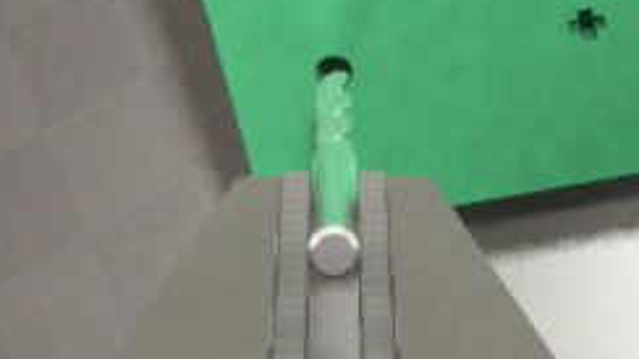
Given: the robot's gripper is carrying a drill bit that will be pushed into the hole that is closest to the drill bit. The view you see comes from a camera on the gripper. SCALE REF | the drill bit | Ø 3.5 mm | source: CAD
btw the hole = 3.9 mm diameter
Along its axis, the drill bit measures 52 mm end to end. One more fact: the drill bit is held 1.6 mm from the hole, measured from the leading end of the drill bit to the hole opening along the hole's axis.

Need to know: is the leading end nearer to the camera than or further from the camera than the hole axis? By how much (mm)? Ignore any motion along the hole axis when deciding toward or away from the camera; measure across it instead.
0.5 mm further

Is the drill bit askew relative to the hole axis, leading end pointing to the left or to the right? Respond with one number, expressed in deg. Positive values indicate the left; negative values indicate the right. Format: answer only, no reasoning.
1

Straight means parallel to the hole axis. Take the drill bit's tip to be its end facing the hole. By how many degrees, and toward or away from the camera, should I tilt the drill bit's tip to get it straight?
20 degrees, toward the camera.

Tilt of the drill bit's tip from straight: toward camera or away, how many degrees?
Away, 20°

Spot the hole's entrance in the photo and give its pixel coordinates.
[334, 72]

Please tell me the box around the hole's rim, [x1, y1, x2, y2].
[315, 55, 352, 88]

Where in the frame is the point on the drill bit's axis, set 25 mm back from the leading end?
[333, 150]

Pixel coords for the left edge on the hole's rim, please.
[315, 71]

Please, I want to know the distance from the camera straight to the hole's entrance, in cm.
16.0 cm

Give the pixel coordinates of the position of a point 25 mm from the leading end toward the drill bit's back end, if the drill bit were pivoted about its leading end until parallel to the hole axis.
[326, 246]

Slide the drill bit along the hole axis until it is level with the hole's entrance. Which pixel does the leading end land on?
[334, 76]
